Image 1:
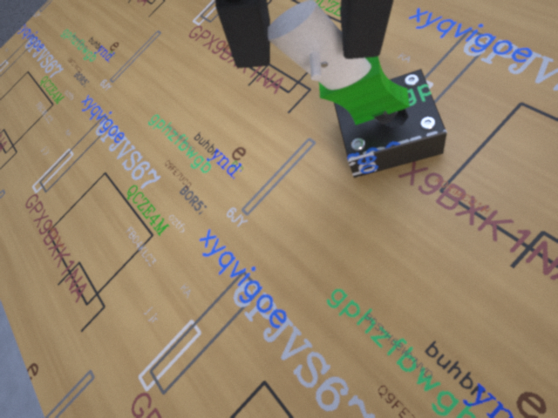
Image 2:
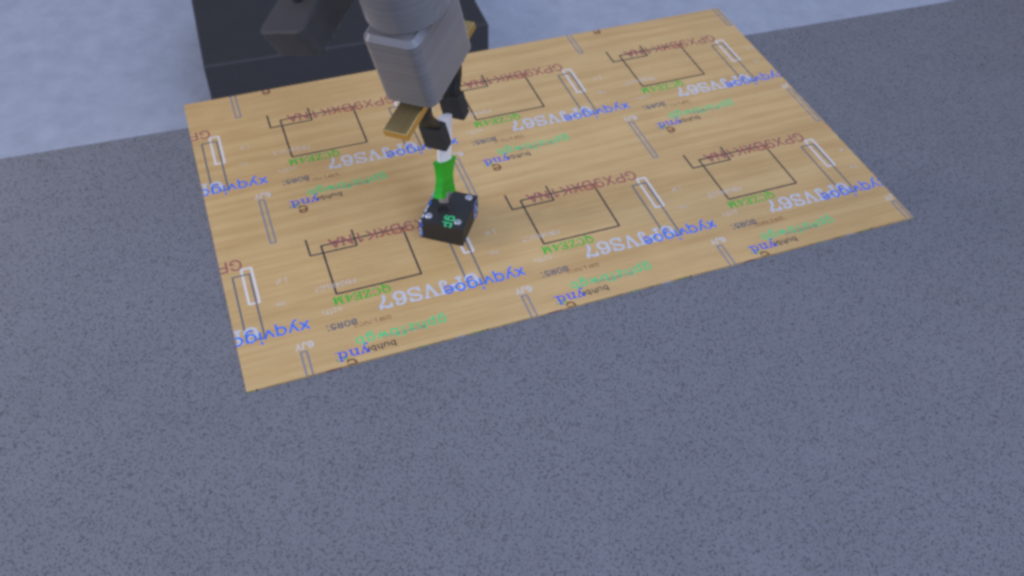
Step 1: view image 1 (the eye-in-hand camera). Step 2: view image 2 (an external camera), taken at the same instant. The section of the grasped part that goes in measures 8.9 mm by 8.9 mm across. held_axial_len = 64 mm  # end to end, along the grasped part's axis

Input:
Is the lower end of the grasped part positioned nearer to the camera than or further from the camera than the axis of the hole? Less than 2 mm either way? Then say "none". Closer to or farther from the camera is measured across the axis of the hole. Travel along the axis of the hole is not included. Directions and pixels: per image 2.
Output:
Further

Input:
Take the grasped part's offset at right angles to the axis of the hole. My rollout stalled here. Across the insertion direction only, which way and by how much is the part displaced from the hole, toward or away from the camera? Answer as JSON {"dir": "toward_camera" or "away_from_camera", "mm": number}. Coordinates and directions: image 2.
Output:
{"dir": "away_from_camera", "mm": 3.4}
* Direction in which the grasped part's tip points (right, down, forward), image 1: [0.62, 0.16, 0.76]
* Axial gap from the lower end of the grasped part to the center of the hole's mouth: 5.1 mm
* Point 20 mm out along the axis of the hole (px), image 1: [392, 83]
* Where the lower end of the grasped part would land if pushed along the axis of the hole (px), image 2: [444, 206]
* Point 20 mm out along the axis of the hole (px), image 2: [443, 189]
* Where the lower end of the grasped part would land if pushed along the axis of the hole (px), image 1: [386, 120]
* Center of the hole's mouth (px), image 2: [444, 209]
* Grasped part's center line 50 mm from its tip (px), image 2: [444, 134]

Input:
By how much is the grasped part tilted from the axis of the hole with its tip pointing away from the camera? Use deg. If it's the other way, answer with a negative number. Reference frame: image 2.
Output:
-21

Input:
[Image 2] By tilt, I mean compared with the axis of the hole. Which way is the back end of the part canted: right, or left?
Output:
It's canted right.
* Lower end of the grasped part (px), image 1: [386, 113]
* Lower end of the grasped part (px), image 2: [444, 201]
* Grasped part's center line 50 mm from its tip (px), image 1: [317, 48]
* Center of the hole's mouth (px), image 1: [394, 116]
